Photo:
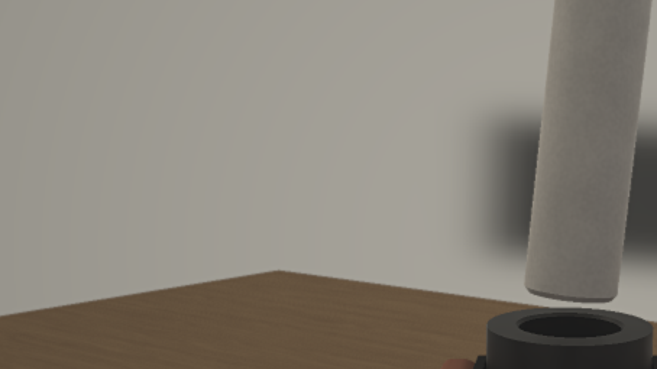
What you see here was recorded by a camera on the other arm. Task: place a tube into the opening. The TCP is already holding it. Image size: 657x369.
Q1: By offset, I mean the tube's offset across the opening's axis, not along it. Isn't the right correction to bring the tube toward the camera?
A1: No
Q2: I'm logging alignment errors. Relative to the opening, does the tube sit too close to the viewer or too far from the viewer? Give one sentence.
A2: It sits too close to the viewer.
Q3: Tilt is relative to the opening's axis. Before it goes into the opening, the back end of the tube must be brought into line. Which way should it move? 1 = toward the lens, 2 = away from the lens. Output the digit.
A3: 1
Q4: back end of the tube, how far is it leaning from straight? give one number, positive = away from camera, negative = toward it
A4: +2°
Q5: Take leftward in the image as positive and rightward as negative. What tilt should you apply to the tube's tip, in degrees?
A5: -5°
